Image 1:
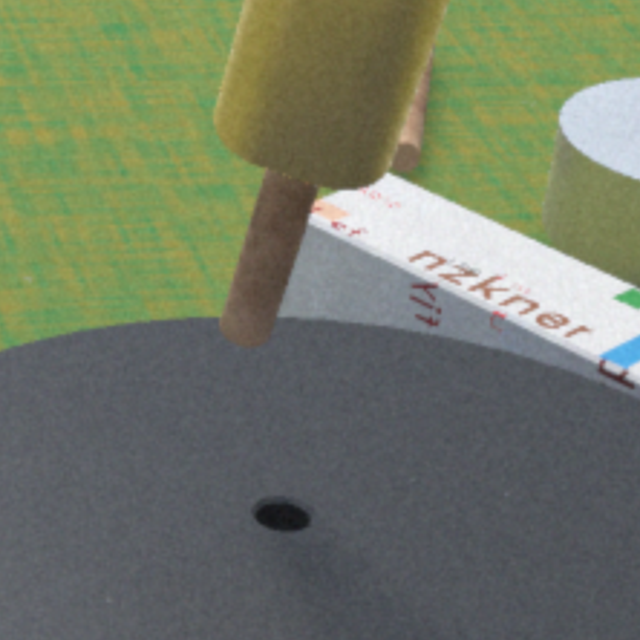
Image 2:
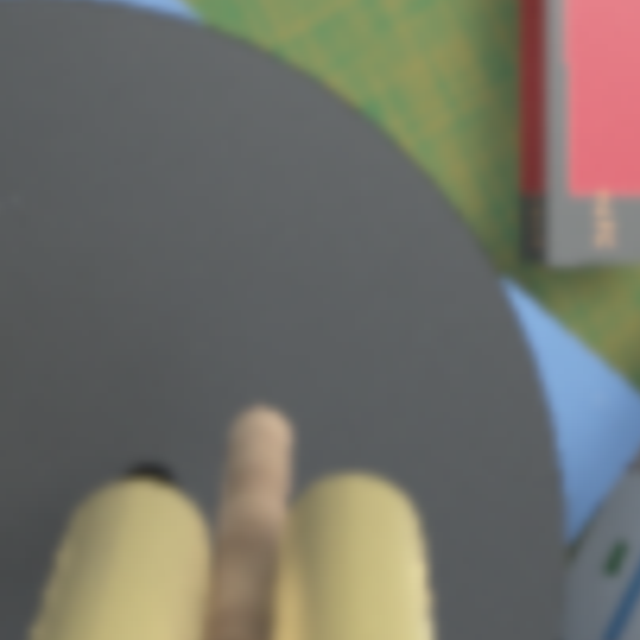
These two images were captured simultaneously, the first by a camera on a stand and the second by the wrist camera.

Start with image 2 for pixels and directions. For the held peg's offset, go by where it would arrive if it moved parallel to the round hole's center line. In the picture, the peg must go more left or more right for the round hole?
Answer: More left
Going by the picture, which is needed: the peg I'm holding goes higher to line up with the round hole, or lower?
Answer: lower
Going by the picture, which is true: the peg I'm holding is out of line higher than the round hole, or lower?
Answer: higher
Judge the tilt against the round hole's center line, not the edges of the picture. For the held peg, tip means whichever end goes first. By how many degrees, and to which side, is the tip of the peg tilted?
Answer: 16° to the right
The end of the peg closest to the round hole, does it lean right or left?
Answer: It leans right.
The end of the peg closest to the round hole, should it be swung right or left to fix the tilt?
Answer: It should be swung left.
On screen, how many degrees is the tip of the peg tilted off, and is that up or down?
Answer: 12°, up
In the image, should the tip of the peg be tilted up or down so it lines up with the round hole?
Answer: down
